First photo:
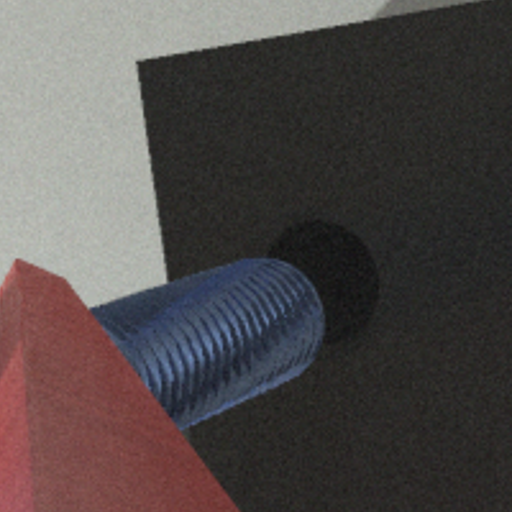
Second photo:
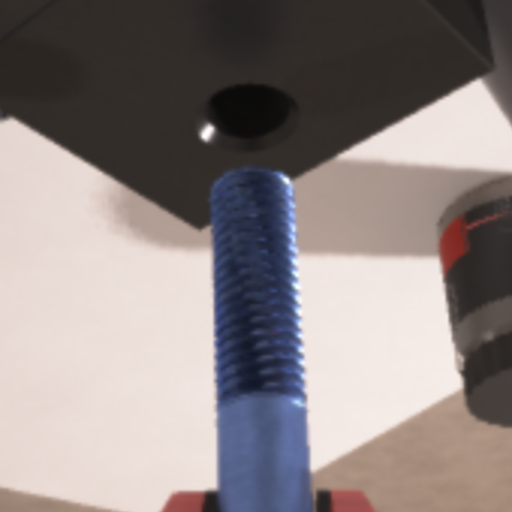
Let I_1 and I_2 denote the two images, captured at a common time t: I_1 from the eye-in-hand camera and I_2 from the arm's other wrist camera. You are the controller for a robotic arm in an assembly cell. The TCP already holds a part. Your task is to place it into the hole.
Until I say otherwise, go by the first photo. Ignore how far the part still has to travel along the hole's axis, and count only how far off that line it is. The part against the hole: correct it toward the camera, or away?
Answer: away

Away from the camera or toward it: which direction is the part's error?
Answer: Toward the camera.

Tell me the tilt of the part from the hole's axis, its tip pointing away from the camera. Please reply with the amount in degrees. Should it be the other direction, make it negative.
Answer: 1.3

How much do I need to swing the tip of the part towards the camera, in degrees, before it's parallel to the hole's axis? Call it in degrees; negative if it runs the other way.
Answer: 1.3
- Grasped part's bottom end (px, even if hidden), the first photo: (267, 318)
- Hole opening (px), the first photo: (313, 284)
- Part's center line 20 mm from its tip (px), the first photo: (196, 346)
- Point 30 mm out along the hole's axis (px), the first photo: (211, 322)
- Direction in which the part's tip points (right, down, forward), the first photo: [0.55, -0.14, 0.82]
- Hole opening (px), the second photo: (248, 119)
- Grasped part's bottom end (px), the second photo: (251, 190)
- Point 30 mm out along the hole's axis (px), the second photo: (256, 245)
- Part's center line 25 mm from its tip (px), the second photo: (256, 303)
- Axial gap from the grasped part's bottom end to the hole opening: 19.3 mm
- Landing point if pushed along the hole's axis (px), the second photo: (246, 110)
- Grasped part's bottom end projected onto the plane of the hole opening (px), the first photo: (330, 294)

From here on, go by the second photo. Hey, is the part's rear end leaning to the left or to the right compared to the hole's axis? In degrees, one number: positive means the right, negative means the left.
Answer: -1.0

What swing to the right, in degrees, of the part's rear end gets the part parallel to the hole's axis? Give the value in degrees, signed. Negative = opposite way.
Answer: 1.0
